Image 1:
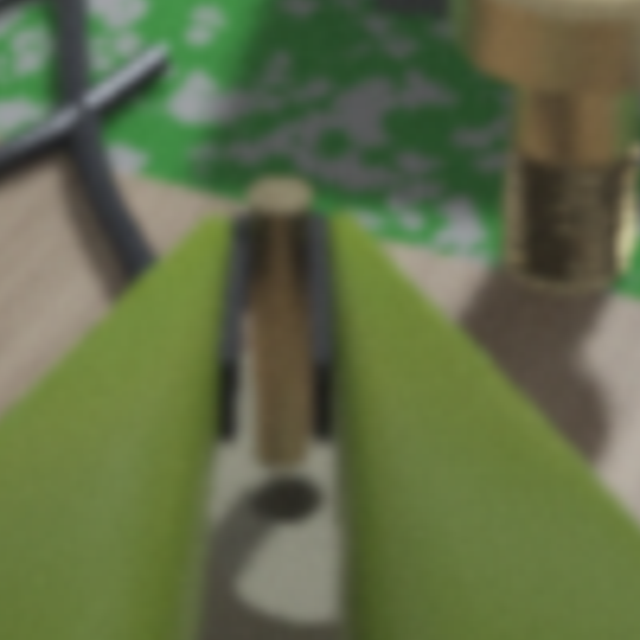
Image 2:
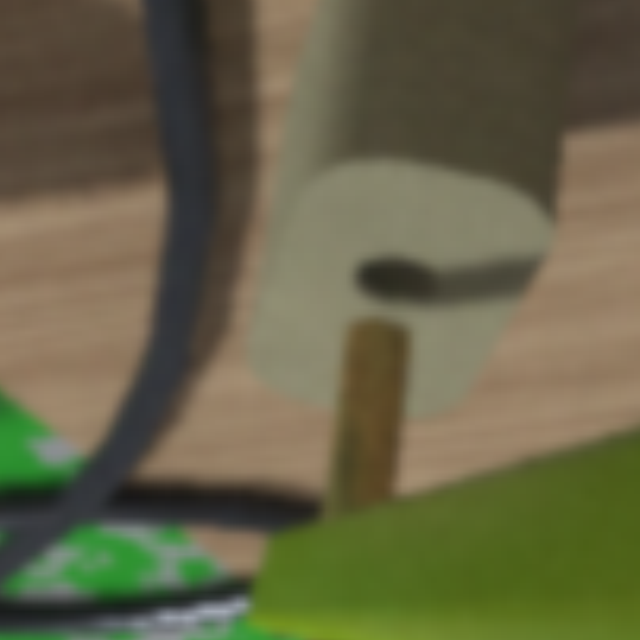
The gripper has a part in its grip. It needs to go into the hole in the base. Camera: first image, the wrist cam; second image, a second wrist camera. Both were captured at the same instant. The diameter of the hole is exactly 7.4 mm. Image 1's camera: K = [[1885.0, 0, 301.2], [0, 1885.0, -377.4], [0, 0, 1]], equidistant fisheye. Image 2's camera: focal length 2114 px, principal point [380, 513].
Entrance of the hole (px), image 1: [286, 497]
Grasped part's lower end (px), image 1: [281, 452]
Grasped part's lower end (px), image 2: [378, 335]
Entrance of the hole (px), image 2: [400, 282]
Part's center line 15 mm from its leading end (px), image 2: [360, 490]
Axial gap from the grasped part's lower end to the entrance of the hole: 0.0039 m
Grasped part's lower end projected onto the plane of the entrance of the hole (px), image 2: [384, 297]
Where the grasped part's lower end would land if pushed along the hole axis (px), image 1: [281, 479]
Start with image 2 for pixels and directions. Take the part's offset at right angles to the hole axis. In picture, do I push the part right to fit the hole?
Yes
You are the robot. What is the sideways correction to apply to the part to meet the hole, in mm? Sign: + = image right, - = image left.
+1.2 mm
